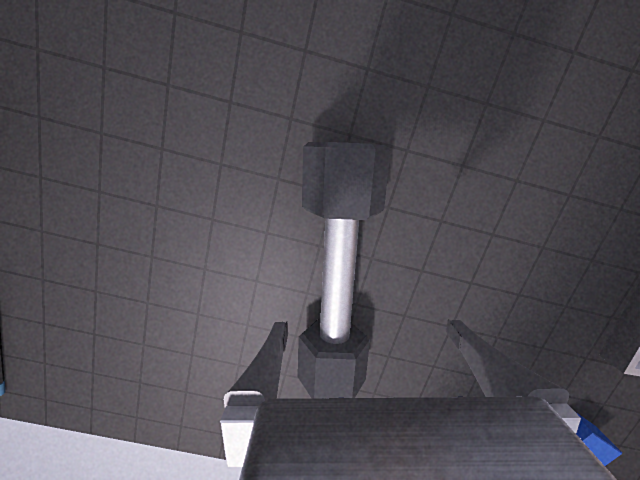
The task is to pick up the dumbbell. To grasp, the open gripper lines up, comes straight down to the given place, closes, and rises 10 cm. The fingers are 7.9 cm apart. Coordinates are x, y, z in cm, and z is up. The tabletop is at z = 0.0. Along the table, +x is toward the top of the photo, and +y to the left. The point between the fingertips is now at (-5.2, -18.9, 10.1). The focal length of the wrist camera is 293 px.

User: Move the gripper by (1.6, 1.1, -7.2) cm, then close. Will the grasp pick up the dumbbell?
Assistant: No

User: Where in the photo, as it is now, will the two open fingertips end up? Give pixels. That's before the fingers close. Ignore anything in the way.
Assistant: (282, 249) and (392, 247)

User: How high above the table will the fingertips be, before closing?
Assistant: 2.9 cm
